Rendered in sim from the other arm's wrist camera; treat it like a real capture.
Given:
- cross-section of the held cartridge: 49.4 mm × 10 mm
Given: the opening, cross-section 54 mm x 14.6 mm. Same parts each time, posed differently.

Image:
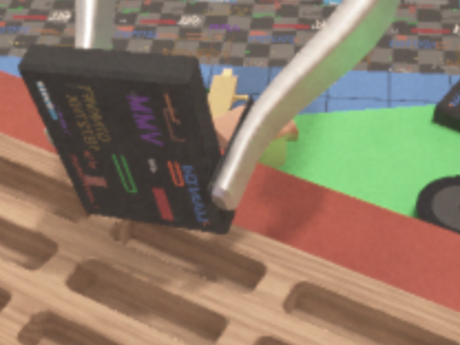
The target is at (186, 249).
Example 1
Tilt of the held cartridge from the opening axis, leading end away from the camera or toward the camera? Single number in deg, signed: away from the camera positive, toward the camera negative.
5.0
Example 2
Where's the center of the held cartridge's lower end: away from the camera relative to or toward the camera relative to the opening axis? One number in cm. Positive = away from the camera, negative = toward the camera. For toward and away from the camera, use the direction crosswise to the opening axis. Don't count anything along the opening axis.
0.6
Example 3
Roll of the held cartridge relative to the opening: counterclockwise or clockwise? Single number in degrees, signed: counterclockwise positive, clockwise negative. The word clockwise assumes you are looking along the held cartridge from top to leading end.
11.4
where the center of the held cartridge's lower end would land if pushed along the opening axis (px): (162, 238)

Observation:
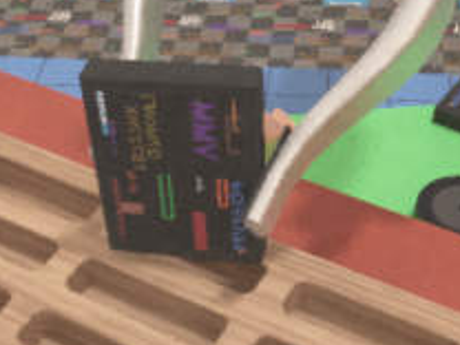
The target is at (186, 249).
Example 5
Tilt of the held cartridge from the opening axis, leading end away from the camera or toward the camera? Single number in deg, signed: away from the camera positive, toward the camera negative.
-6.9
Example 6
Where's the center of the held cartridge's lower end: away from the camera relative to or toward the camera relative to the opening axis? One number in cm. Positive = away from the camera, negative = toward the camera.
-0.4
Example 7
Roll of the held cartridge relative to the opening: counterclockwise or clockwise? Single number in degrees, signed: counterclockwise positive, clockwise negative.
18.3
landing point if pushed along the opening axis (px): (188, 257)

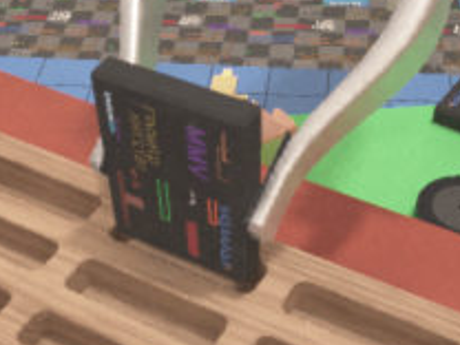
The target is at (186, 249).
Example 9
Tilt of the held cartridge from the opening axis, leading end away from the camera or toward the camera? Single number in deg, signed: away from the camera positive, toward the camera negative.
0.0
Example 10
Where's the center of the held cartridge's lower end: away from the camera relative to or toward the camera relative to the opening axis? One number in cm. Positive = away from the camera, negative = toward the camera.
0.0
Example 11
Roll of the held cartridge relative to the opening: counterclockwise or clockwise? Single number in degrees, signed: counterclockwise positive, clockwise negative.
0.0
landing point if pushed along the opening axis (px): (186, 249)

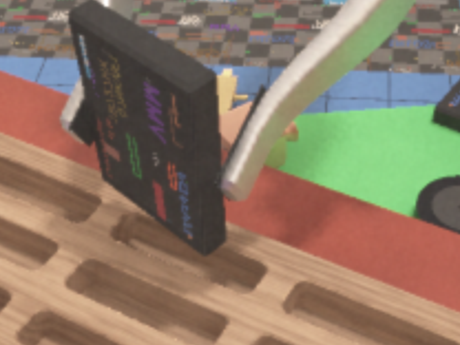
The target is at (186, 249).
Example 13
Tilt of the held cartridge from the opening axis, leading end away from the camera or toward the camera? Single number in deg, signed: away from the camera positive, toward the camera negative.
1.9
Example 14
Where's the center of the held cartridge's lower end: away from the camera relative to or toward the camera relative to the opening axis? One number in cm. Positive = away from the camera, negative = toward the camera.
0.5
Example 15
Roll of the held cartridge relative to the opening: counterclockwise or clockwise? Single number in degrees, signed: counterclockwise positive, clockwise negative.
-15.7
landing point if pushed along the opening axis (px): (166, 241)

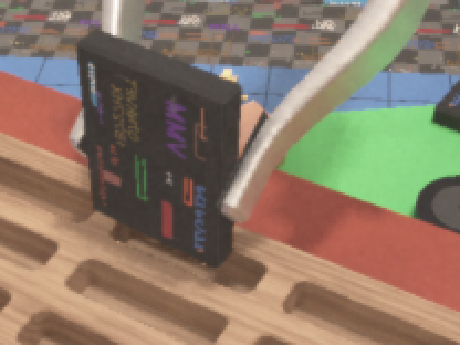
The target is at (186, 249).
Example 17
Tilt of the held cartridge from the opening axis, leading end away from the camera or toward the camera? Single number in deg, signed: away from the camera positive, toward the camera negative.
-1.7
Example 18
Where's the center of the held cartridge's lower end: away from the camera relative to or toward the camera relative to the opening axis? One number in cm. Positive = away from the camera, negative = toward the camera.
0.5
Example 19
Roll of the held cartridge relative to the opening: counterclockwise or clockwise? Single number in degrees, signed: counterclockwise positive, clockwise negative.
-2.3
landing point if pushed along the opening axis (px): (161, 239)

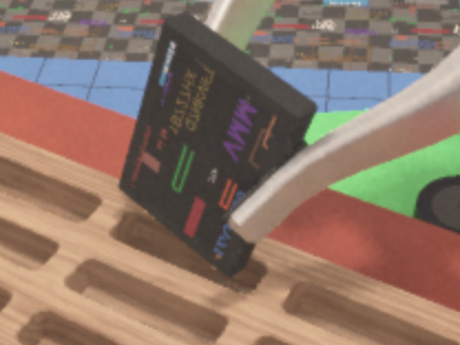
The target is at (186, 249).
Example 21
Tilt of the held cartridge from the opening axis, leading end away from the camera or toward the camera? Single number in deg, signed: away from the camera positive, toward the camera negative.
-2.7
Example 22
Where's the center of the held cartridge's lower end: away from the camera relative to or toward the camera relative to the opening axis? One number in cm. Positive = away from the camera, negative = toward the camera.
0.4
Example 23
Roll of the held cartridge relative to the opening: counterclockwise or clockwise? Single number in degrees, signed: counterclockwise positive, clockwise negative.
-9.8
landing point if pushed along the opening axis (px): (180, 241)
